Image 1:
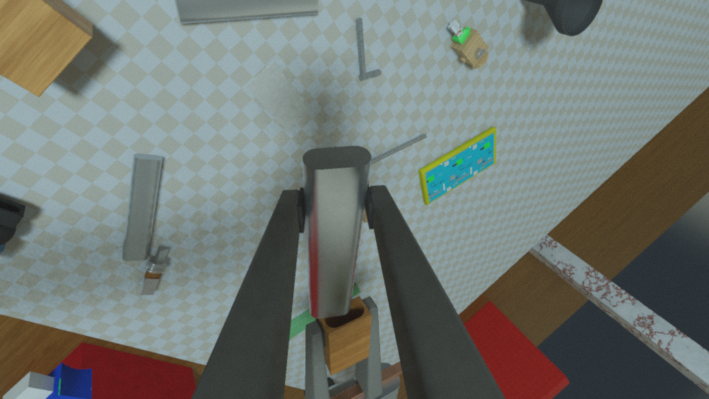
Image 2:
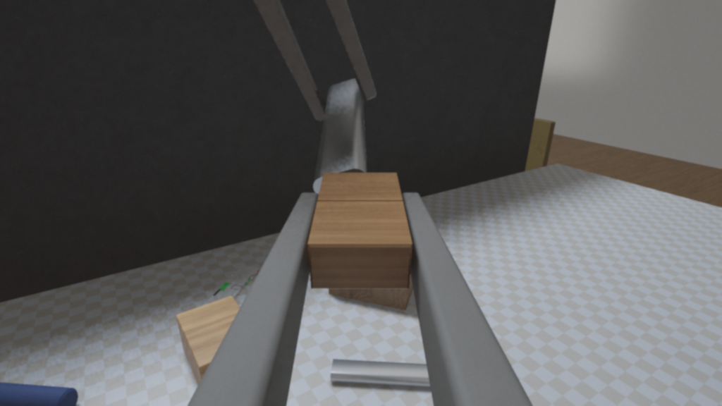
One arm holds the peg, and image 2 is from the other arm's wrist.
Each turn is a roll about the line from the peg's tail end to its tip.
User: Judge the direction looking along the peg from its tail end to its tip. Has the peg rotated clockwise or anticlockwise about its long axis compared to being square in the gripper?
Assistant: Anticlockwise

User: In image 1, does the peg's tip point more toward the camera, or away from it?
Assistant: Away

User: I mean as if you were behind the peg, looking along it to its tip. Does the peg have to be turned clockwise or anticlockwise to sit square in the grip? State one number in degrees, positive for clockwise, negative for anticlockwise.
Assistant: 6

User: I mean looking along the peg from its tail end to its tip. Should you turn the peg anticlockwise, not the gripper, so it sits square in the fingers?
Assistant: No
